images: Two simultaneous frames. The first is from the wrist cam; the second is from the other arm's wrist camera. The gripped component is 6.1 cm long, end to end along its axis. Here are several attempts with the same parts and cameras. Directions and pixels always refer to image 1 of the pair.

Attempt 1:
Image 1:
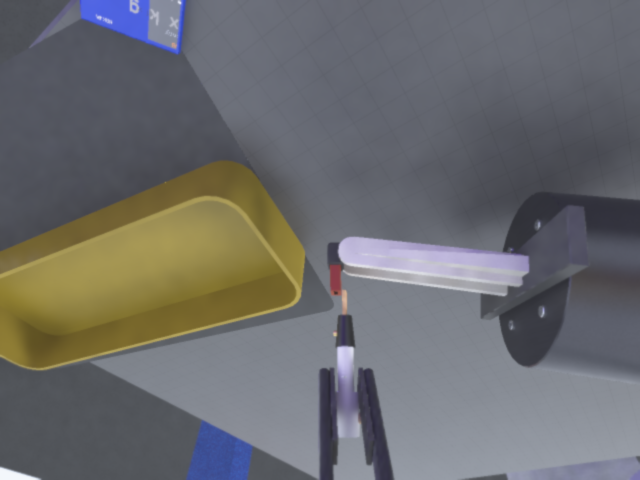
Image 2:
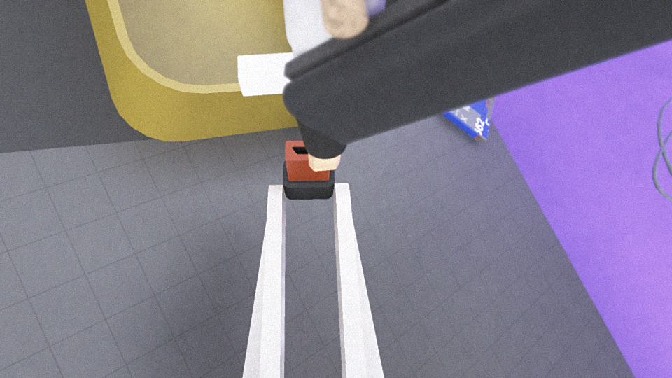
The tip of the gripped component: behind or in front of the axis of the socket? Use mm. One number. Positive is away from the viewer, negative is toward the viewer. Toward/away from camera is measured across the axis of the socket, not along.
-3.8
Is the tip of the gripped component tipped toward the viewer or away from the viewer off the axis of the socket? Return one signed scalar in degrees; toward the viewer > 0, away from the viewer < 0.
0
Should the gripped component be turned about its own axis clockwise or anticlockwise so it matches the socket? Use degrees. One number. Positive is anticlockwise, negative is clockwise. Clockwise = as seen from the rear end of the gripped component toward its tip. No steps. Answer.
-4
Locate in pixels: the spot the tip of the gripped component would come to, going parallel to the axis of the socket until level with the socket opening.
(344, 291)

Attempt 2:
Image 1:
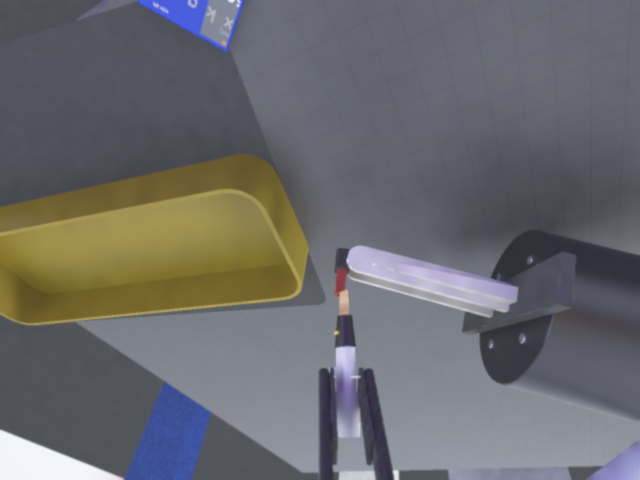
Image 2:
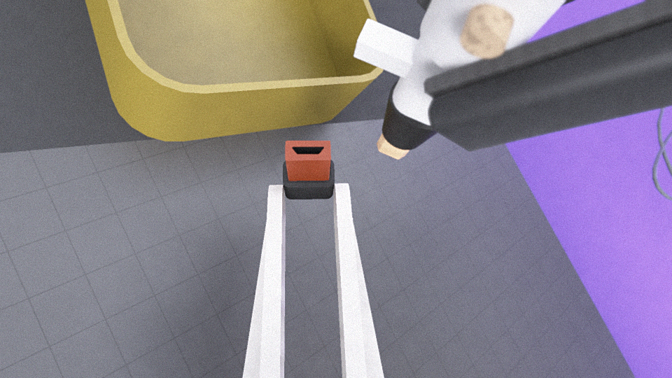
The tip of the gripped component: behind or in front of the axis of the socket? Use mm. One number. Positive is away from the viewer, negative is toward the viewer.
-18.2
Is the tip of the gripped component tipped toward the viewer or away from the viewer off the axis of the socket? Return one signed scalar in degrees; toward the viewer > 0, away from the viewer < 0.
-2
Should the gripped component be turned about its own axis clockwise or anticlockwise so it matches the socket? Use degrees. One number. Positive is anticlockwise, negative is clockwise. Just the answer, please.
24
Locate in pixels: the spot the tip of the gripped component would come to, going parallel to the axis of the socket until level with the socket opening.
(344, 288)

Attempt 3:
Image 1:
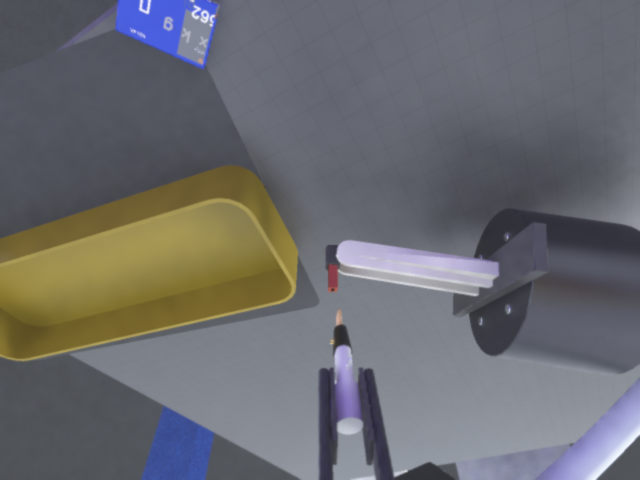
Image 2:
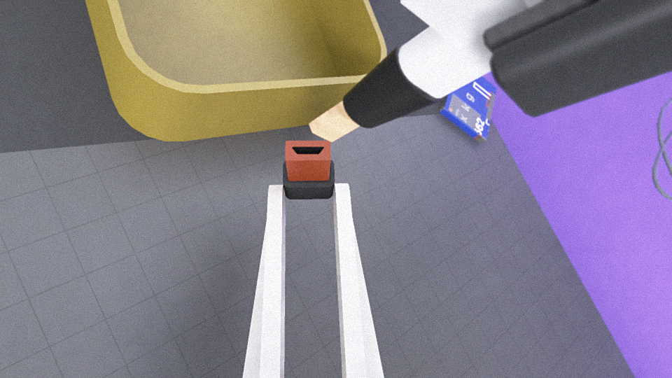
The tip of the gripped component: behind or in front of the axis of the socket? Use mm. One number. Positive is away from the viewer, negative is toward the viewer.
-2.8
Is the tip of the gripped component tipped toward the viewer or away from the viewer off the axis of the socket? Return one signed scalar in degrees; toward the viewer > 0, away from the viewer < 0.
-35
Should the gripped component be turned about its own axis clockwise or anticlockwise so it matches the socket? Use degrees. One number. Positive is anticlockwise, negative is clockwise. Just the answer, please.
10
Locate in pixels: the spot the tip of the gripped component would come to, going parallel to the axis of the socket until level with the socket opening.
(338, 288)

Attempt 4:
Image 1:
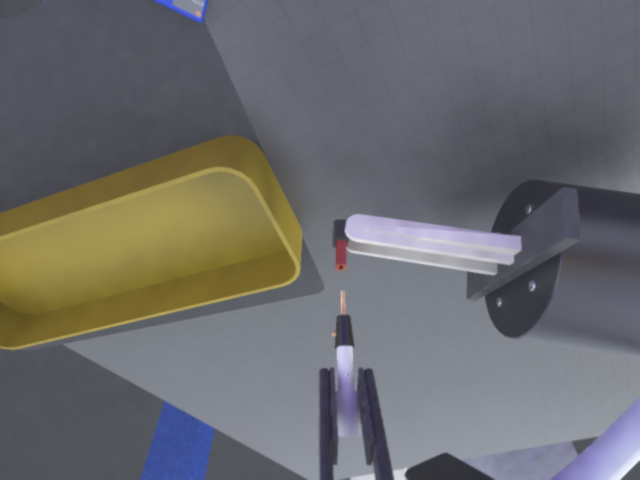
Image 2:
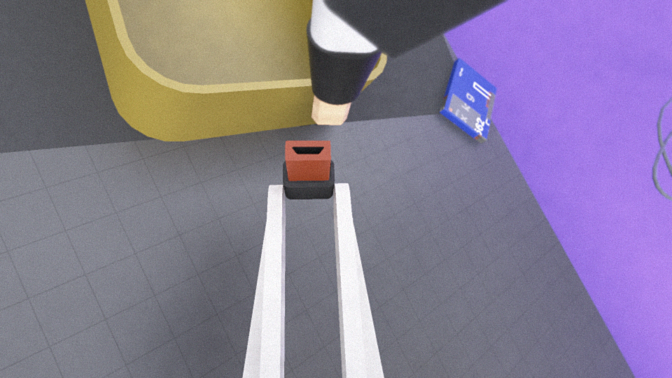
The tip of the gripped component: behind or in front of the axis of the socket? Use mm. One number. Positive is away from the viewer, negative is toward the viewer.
-4.3
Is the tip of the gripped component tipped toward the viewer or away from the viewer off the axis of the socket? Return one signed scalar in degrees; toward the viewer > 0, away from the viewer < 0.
-4
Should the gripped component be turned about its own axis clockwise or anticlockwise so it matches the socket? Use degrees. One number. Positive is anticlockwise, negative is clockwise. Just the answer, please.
0
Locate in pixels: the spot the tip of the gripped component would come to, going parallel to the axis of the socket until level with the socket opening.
(342, 264)

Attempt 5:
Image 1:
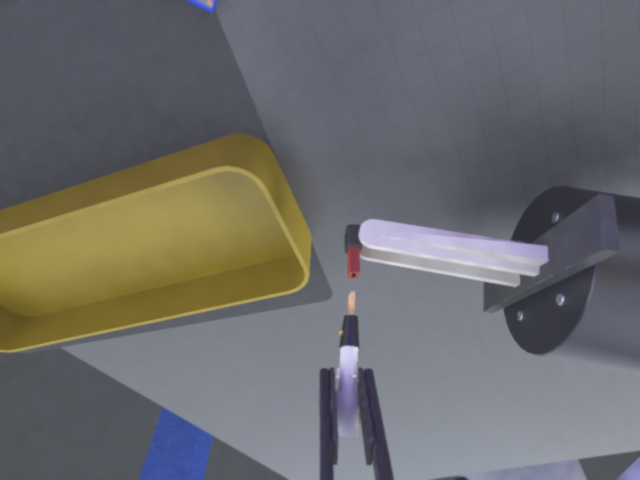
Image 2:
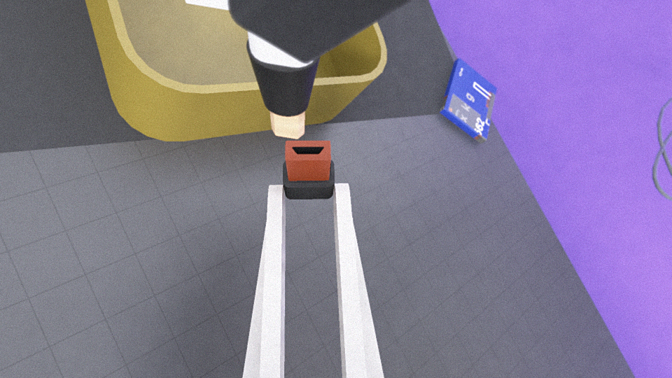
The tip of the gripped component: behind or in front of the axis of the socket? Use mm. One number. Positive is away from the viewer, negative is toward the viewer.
4.2
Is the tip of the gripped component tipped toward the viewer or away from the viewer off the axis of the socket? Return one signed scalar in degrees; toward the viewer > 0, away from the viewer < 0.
-2
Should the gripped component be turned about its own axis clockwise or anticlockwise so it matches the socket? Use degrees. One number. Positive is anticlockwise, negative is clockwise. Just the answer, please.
10
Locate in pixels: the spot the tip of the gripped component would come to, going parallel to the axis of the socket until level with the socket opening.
(352, 277)
